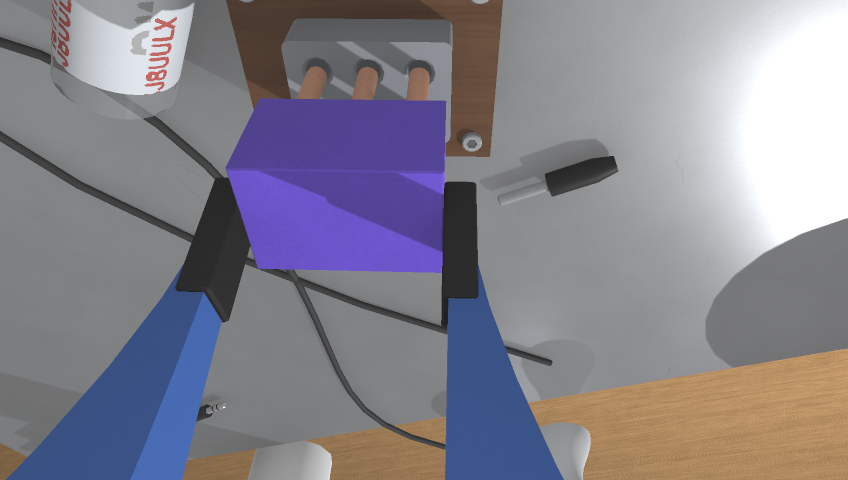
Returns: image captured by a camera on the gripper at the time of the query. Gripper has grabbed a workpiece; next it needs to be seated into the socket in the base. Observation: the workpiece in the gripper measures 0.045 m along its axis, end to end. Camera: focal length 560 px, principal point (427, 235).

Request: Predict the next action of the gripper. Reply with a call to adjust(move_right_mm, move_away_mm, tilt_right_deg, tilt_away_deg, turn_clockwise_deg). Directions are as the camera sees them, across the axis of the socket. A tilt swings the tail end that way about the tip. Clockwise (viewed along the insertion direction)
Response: adjust(-0.1, -0.1, 0, 0, 0)
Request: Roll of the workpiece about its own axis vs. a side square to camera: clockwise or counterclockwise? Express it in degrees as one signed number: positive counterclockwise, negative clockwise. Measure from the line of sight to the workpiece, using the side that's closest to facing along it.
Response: 15
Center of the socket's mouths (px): (370, 95)
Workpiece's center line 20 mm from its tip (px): (359, 147)
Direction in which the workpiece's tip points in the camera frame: [0.04, -0.69, 0.72]
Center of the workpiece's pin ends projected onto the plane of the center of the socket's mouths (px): (370, 96)
